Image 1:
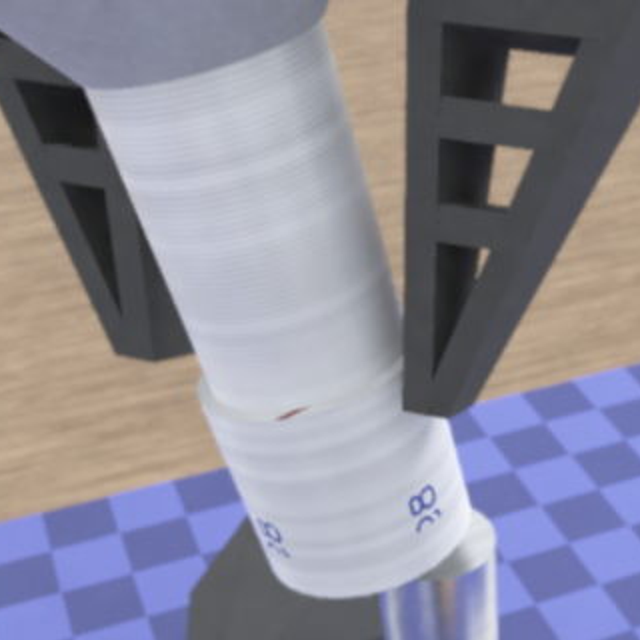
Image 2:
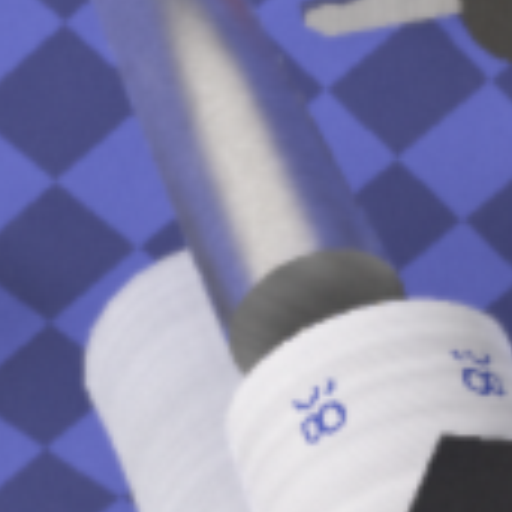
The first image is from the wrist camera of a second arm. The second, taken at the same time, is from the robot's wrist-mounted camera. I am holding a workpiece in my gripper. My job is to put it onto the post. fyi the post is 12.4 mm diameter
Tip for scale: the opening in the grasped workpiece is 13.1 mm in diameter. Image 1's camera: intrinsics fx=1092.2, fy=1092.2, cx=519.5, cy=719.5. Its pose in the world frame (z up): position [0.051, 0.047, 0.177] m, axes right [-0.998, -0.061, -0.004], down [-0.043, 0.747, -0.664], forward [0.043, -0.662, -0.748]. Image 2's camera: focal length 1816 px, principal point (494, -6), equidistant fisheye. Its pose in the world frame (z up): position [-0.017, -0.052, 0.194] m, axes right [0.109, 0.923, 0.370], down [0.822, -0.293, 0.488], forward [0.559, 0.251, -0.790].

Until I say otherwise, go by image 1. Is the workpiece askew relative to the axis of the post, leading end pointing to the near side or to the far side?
near side
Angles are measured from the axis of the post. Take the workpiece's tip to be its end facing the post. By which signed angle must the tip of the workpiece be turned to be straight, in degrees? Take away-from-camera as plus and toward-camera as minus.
+4.8°
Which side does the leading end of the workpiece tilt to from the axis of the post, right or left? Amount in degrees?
9.9° right
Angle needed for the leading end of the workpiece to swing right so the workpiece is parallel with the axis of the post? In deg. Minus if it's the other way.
-9.9
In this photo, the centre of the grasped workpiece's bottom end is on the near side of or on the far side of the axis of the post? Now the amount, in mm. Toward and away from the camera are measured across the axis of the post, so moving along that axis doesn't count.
0.7 mm to the near side
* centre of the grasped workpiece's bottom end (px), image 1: (370, 533)
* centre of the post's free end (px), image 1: (433, 539)
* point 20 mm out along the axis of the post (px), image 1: (419, 358)
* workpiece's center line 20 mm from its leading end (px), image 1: (305, 343)
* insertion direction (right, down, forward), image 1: [0.00, 0.66, 0.75]
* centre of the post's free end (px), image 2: (318, 323)
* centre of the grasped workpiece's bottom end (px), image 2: (369, 393)
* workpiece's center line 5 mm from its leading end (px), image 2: (391, 452)
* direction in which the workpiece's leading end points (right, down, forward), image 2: [-0.34, -0.65, 0.68]
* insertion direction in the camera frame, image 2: [-0.37, -0.49, 0.79]
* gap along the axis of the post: 2.0 mm
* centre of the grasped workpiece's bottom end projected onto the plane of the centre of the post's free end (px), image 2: (359, 374)
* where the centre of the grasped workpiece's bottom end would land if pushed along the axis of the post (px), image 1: (372, 549)
